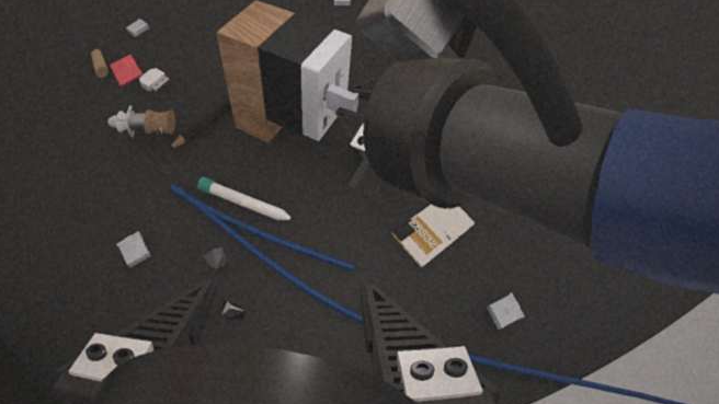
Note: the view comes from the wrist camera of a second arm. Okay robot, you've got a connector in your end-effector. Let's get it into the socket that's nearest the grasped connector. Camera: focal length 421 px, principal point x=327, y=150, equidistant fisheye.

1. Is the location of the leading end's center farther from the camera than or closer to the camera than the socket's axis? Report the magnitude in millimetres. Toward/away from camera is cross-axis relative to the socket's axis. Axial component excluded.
Unclear from this view: somewhere between 6 mm closer and 4 mm farther. I'd look again from closer, or from another side.
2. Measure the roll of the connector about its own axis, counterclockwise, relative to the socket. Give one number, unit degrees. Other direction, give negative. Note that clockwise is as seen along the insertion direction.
0.0
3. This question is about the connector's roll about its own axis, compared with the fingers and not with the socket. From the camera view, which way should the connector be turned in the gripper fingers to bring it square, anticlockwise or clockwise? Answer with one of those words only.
anticlockwise
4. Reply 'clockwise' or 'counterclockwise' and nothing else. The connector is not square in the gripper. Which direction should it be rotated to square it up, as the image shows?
counterclockwise
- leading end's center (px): x=329, y=96
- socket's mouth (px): x=326, y=94
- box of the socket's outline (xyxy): [323, 81, 328, 107]
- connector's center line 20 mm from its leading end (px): x=354, y=107
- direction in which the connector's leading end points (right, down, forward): [-0.87, -0.41, 0.28]
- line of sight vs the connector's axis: 71.0 deg
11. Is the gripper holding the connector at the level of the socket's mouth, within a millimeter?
no
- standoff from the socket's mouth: 3 mm
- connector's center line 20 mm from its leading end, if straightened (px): x=354, y=107
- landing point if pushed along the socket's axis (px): x=325, y=94
